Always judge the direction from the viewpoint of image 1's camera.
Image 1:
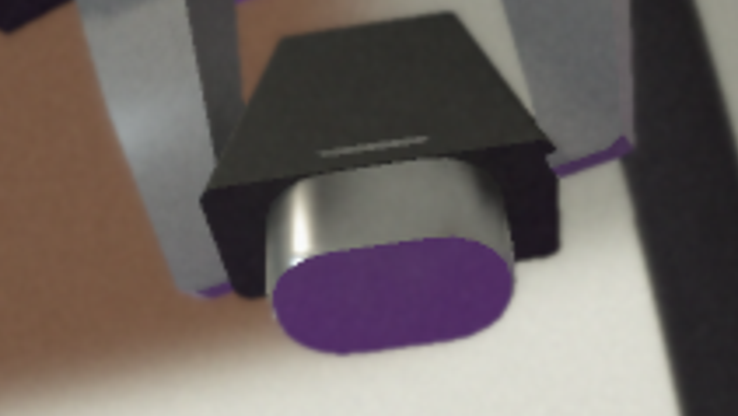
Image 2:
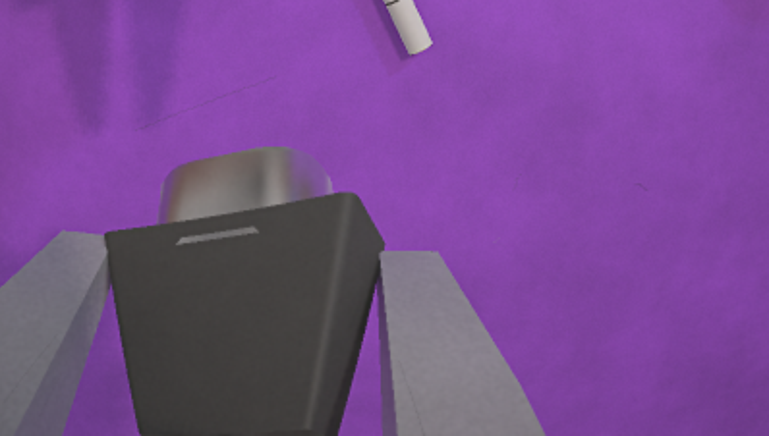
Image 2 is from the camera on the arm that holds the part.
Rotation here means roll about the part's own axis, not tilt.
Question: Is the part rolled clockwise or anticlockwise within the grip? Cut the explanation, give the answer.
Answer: Clockwise
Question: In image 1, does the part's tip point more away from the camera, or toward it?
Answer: Toward
